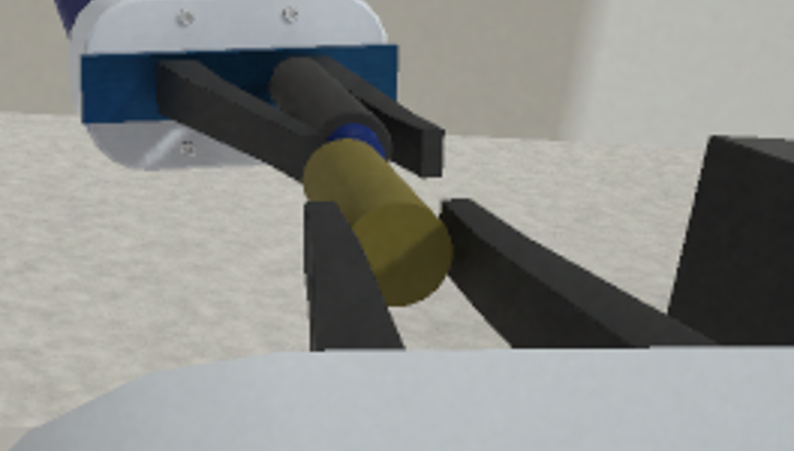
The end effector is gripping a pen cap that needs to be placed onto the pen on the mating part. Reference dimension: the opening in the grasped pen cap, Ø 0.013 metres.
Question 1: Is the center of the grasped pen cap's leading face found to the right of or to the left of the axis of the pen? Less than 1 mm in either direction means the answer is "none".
left
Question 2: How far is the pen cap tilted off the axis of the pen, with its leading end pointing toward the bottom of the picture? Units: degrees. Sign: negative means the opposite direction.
0.0
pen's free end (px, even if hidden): [364, 165]
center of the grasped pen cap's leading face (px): [344, 180]
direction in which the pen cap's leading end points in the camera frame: [0.02, -0.25, 0.97]
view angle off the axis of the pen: 14.9°
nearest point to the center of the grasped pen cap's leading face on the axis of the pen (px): [372, 175]
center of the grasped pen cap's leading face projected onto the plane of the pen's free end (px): [337, 169]
